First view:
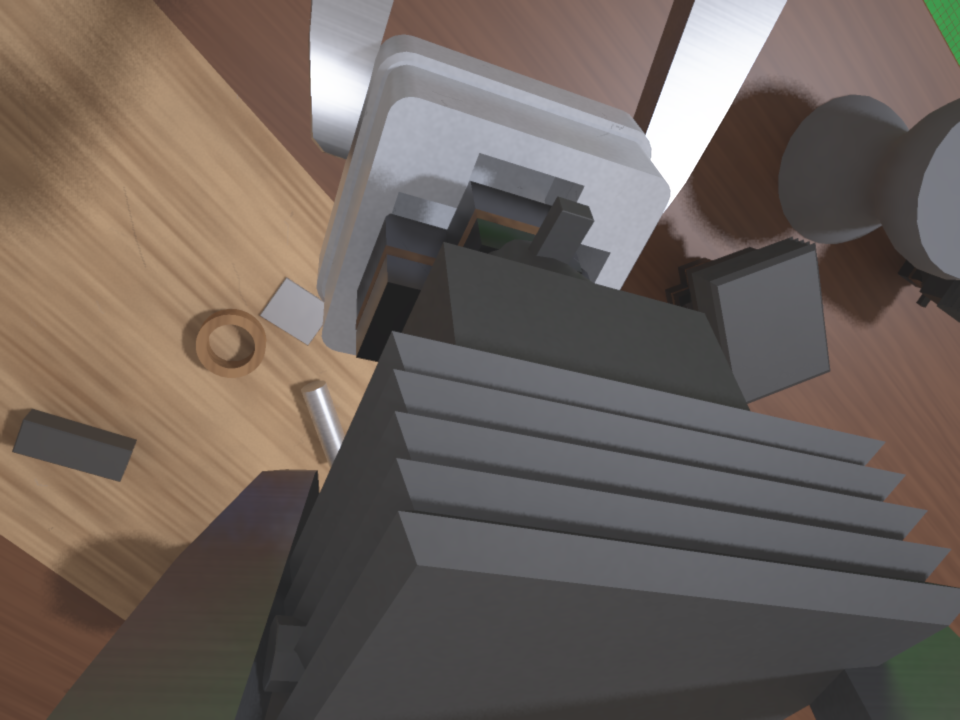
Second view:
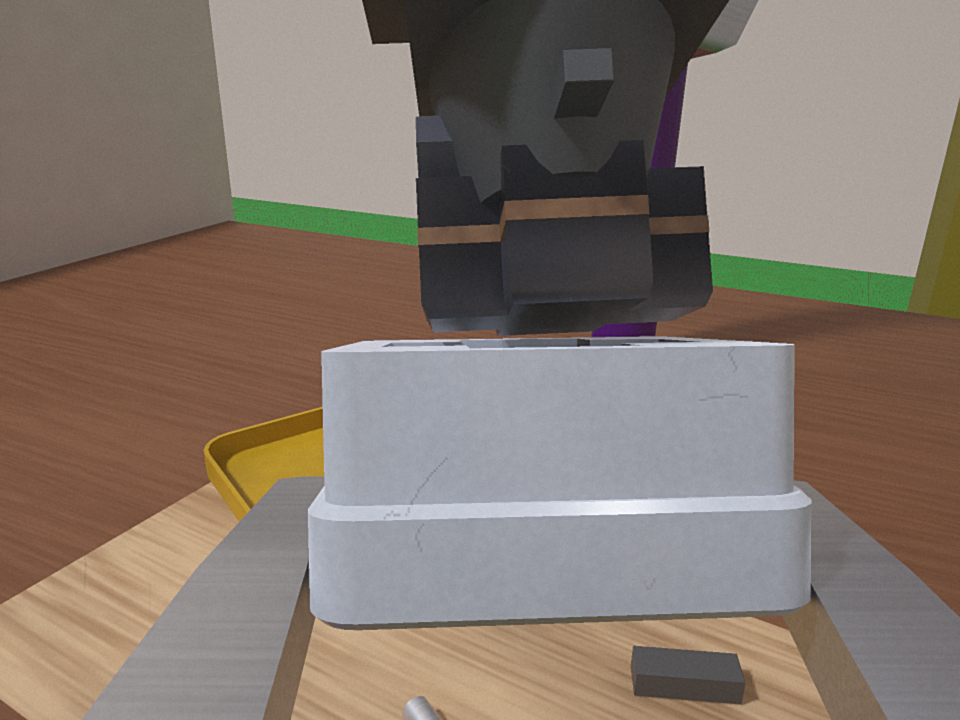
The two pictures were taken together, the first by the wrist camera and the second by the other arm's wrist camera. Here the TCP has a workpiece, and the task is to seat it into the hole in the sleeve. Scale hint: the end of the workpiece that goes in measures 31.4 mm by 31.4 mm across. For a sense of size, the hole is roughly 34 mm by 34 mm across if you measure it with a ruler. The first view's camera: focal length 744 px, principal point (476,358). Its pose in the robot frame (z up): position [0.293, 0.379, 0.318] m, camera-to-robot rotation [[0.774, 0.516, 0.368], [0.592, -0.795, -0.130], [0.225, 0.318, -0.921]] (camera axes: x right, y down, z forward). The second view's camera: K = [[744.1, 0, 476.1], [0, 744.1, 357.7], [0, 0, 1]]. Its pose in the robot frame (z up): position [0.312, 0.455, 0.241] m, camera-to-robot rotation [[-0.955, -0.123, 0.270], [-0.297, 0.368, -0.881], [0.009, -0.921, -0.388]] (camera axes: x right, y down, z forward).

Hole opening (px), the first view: (489,269)
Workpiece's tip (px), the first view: (472,275)
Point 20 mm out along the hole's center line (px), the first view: (509,348)
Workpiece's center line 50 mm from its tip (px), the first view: (519,583)
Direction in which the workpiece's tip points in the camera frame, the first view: [-0.10, -0.71, 0.70]
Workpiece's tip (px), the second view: (560,320)
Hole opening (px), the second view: (534,342)
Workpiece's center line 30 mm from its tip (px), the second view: (545,70)
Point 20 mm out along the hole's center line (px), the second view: (532,167)
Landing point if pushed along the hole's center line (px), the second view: (560,341)
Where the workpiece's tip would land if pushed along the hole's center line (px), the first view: (470,266)

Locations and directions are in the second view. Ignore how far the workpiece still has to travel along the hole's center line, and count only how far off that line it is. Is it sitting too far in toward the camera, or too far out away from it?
Too far out away from it

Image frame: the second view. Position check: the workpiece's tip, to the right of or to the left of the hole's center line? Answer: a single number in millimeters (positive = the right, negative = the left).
3

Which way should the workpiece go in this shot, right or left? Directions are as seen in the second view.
It should go left.

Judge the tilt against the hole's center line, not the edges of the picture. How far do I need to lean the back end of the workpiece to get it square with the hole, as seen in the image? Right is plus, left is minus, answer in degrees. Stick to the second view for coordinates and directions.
2.8°

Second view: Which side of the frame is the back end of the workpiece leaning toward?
Left

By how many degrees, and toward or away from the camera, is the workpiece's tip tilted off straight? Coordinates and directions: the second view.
6.6 degrees, toward the camera.

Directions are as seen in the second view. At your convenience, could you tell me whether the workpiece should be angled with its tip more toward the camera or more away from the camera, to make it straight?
Away

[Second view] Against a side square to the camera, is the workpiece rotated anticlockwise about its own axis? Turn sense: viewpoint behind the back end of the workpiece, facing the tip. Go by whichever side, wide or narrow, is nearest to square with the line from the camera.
Yes

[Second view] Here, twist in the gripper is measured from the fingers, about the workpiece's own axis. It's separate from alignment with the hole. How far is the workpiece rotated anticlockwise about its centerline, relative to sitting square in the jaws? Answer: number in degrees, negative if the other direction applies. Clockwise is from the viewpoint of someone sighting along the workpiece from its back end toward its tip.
-20.7

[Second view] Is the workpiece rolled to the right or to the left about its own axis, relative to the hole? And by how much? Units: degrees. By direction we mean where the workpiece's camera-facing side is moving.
Left, 1.3°

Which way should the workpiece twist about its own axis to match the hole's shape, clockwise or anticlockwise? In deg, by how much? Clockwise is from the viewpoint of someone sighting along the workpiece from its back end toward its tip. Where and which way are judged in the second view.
Anticlockwise, 1.3°

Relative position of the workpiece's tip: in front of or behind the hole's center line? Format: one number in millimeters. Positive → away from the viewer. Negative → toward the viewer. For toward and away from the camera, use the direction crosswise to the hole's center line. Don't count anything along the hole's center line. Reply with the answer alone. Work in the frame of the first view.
-1

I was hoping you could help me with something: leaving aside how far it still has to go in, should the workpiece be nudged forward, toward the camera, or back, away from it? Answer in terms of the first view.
back

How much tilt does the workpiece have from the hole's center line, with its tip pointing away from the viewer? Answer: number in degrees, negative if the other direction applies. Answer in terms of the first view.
-6.8

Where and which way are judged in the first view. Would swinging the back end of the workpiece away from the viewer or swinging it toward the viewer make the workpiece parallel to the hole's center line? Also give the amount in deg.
Toward, 6.8°
